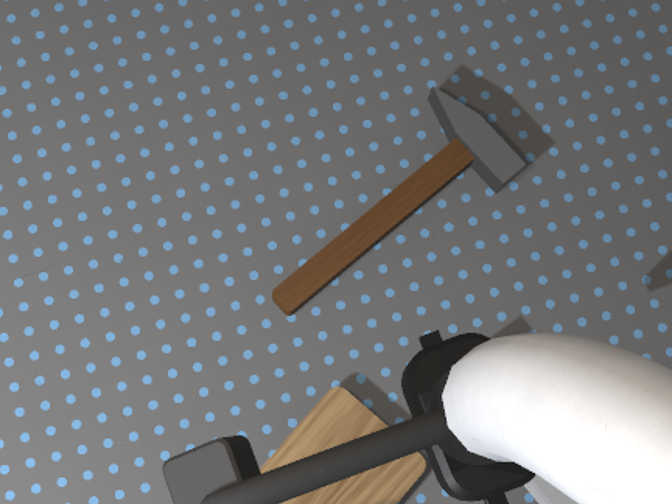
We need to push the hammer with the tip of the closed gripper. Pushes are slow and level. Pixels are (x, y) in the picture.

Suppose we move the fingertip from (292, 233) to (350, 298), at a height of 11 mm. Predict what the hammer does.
It slides, and turns counterclockwise by about 20° (seen from above).
